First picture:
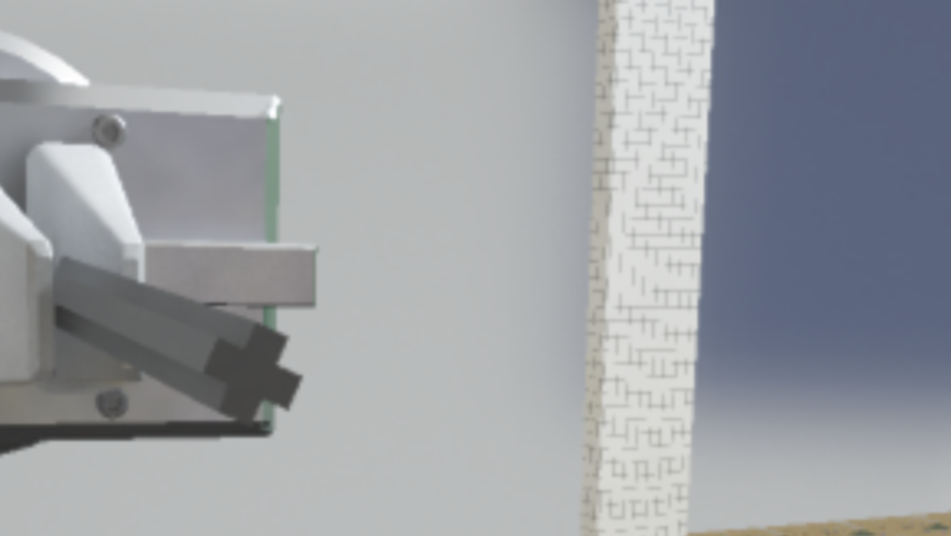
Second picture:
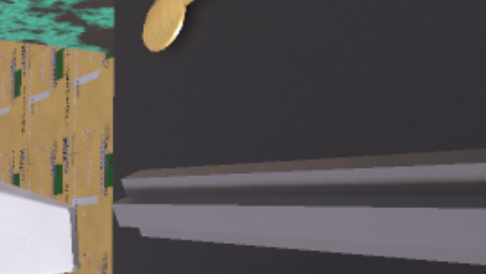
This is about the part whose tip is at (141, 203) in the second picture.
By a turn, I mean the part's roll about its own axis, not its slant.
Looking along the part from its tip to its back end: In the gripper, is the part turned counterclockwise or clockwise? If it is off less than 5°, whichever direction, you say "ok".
clockwise

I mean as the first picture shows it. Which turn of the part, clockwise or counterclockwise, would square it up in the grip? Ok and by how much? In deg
23° counterclockwise
